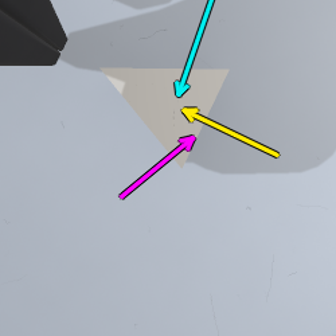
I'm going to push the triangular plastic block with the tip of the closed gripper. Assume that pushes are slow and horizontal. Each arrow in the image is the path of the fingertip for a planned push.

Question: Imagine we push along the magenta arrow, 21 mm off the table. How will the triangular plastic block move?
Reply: It slides, and turns counterclockwise by about 35° (seen from above).
